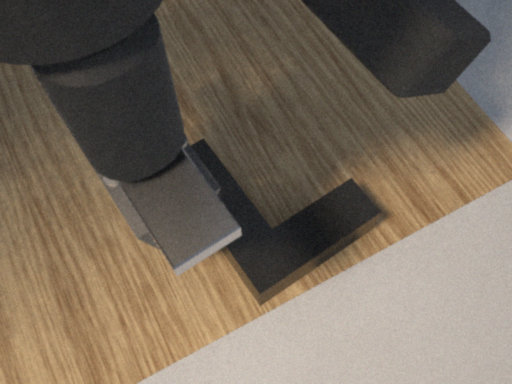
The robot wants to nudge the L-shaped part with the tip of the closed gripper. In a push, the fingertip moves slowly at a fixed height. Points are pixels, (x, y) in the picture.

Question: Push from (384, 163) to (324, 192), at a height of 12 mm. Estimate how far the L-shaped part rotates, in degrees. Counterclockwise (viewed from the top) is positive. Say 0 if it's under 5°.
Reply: 0
